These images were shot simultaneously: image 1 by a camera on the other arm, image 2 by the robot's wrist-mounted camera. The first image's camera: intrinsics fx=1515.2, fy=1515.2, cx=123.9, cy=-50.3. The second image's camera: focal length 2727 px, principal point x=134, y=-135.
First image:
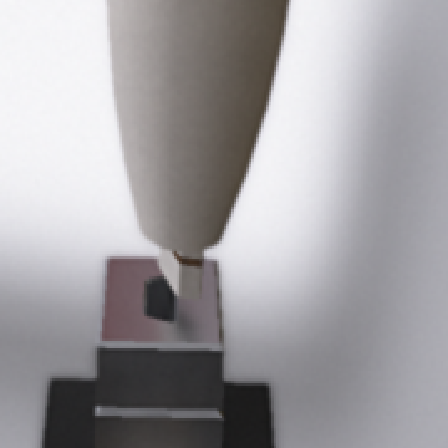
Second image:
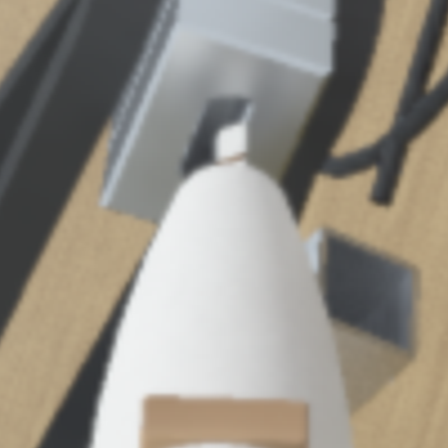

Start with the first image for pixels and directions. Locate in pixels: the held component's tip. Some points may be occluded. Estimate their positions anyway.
x=177, y=279
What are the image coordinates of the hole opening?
x=160, y=297
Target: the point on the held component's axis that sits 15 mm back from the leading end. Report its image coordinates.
x=188, y=120
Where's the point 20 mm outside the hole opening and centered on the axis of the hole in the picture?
x=164, y=80
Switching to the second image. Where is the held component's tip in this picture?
x=231, y=164
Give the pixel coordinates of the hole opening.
x=212, y=142
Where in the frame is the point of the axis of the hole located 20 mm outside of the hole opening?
x=195, y=342
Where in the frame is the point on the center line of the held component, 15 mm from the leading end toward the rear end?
x=226, y=323
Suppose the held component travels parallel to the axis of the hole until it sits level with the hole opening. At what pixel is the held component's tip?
x=232, y=149
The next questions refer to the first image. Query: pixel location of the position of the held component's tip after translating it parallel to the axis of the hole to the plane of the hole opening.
x=176, y=297
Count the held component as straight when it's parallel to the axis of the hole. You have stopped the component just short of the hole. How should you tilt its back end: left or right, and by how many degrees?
Left, 2°
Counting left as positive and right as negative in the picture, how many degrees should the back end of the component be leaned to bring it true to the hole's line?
2°
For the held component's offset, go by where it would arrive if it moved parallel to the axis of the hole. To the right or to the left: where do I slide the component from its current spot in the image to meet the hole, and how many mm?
To the left, 1.4 mm
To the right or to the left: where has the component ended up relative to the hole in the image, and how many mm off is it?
To the right, 1.4 mm
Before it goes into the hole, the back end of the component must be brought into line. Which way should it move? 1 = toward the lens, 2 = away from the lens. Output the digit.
2
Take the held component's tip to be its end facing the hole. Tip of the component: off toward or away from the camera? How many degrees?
Away, 2°
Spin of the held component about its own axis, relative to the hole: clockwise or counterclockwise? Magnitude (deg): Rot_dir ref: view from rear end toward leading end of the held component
18° counterclockwise
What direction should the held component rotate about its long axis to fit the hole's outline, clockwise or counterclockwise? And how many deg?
18° clockwise
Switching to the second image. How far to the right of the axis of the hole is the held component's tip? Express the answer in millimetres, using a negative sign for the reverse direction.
+1.3
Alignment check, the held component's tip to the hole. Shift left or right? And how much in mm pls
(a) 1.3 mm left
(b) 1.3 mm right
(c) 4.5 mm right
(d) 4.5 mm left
a
